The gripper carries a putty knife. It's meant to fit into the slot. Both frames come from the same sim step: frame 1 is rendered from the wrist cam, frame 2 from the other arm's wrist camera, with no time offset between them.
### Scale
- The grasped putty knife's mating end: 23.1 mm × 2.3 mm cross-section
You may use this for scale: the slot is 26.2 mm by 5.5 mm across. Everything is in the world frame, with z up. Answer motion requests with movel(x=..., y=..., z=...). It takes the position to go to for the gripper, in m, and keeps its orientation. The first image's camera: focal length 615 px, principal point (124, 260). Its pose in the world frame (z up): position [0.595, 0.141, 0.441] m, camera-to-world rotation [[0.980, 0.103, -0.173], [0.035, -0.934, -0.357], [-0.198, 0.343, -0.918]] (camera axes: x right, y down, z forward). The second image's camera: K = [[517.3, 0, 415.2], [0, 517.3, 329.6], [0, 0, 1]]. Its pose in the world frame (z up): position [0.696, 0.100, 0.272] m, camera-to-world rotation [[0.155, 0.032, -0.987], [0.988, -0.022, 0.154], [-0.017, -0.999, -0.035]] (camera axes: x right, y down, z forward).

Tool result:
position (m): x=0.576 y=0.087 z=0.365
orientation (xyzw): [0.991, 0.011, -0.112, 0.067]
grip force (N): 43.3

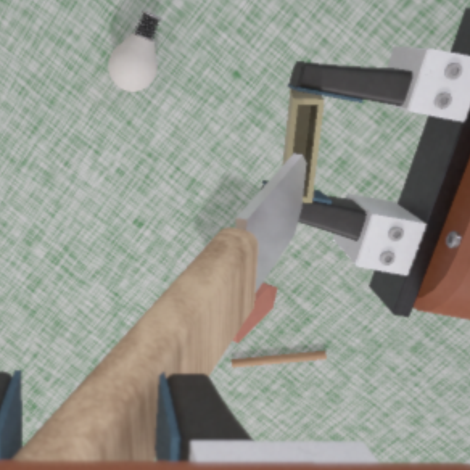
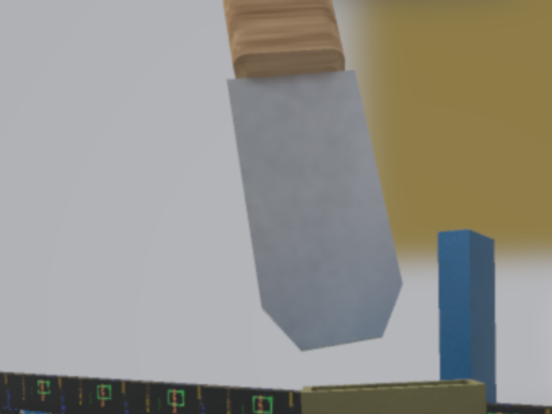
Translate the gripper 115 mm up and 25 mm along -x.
movel(x=0.551, y=0.087, z=0.480)
